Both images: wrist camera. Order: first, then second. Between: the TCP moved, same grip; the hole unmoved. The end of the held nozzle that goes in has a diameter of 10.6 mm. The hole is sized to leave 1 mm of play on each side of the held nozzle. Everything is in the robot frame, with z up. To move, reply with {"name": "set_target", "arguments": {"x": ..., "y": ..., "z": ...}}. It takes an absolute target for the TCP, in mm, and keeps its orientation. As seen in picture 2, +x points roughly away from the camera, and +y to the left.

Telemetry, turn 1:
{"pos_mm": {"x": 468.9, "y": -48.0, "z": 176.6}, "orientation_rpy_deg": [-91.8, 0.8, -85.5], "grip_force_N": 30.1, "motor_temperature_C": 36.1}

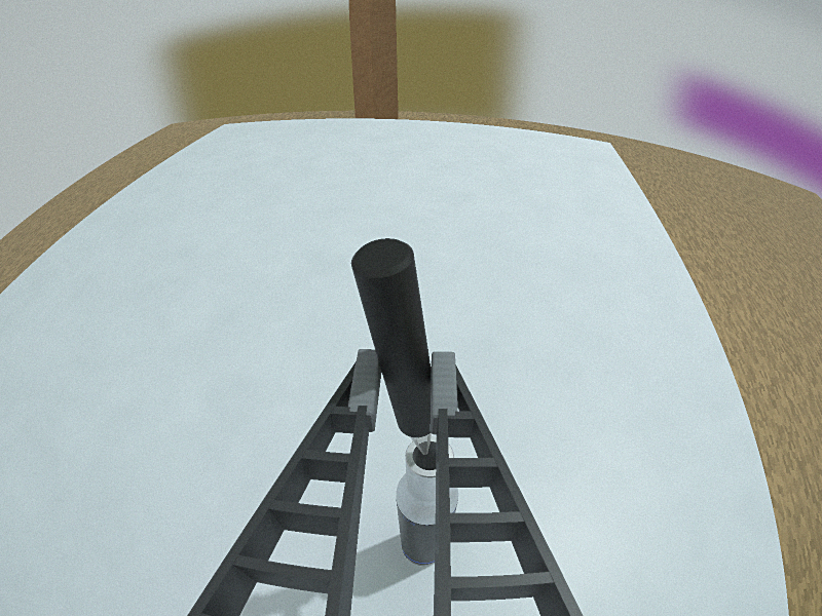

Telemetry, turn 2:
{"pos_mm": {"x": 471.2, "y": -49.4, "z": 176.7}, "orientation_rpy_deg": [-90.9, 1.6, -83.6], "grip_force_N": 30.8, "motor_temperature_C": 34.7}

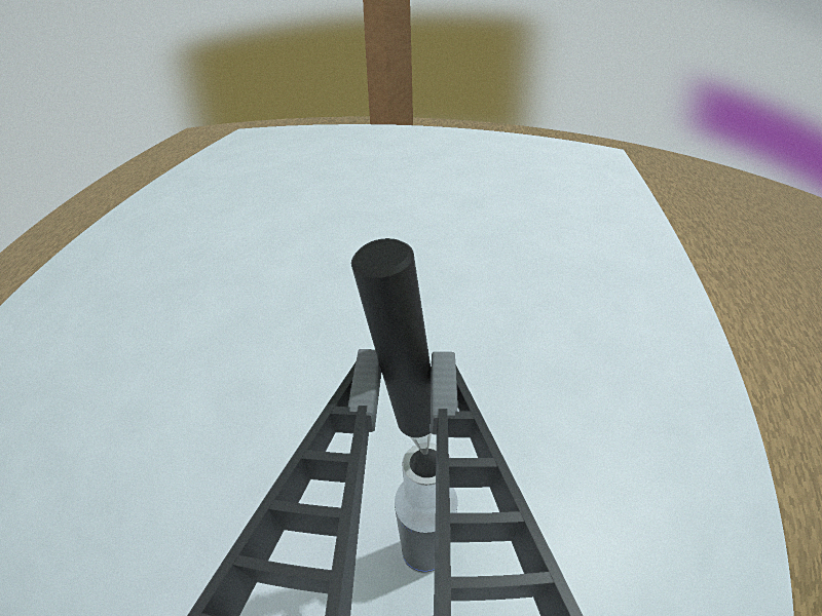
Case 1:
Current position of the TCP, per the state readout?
{"x": 471.2, "y": -49.4, "z": 176.7}
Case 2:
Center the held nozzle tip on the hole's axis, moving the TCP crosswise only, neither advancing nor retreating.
{"name": "set_target", "arguments": {"x": 467.0, "y": -50.6, "z": 176.7}}
